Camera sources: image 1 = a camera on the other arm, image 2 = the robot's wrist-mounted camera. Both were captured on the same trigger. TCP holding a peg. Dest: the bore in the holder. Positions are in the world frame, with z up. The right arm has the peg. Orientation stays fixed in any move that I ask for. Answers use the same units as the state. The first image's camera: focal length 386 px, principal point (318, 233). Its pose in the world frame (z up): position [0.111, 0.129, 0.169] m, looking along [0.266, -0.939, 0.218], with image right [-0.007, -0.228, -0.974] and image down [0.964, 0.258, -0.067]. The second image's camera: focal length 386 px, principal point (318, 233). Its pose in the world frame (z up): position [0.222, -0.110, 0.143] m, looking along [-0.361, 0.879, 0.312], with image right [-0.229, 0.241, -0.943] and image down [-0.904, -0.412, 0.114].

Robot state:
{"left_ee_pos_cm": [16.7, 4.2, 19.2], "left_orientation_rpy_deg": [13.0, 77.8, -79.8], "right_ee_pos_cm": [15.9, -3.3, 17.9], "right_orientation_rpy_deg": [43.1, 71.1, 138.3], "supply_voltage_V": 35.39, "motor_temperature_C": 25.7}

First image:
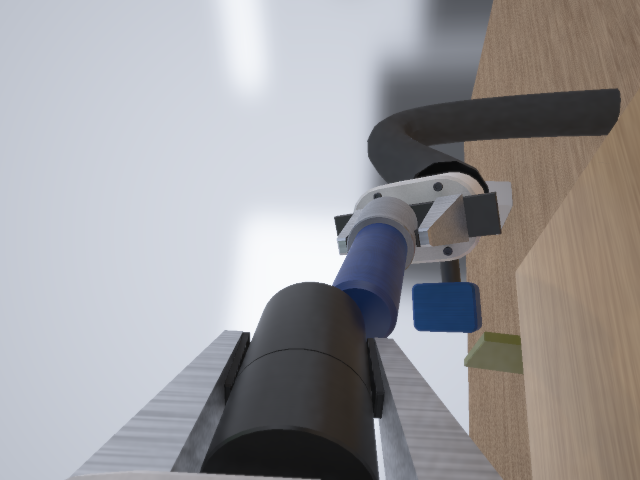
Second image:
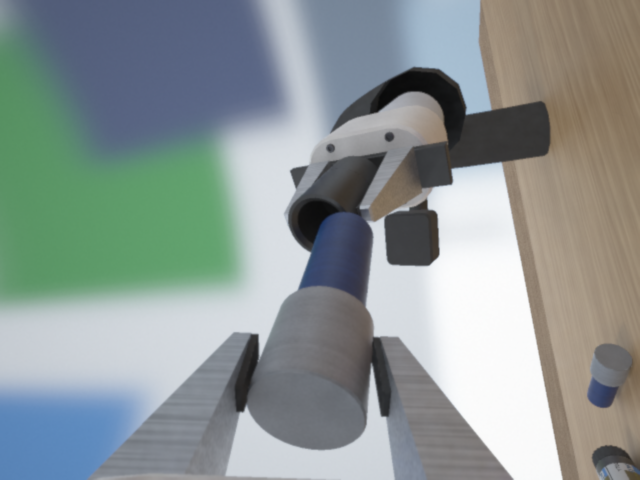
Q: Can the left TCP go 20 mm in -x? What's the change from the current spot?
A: [-2.0, 0.0, 0.0]
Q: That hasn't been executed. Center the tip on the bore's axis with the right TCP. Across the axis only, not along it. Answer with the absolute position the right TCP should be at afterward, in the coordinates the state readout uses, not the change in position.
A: [16.1, -3.1, 19.2]
